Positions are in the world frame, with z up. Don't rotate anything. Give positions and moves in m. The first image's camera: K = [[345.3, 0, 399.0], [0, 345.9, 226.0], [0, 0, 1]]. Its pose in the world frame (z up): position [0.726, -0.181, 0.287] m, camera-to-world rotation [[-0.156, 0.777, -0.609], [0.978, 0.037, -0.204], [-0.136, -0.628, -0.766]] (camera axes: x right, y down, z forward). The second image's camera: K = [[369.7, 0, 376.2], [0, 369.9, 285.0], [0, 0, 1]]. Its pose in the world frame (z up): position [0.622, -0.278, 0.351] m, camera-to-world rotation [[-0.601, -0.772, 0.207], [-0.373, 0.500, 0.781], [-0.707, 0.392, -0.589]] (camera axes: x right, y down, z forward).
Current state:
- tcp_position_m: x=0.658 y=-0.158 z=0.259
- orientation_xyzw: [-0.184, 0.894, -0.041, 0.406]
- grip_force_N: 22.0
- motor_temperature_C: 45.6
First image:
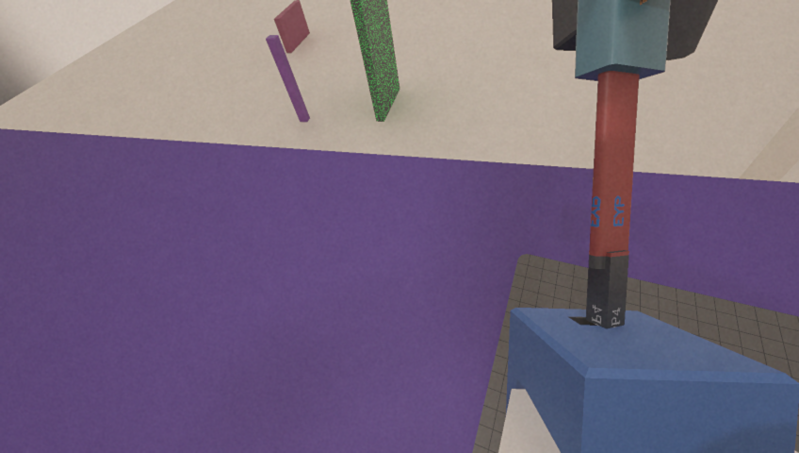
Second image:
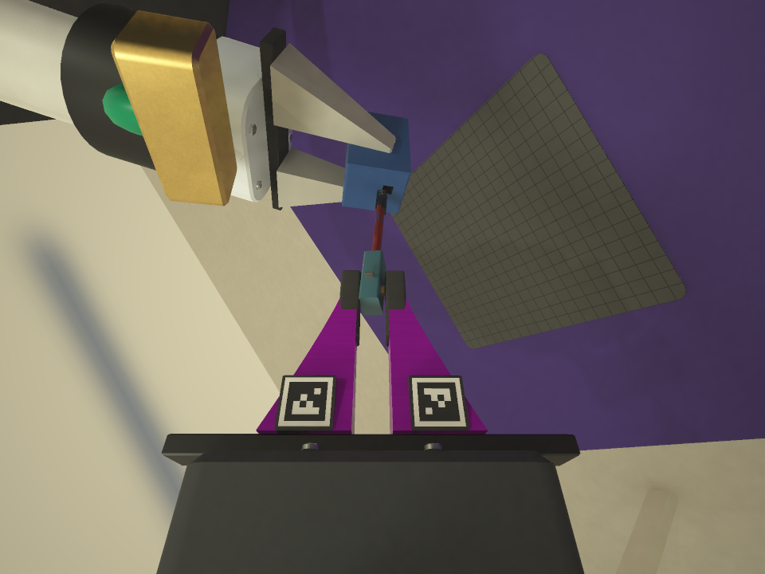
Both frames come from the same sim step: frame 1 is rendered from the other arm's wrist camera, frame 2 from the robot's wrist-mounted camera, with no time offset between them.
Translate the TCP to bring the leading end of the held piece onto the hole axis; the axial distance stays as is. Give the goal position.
x=0.657 y=-0.160 z=0.258
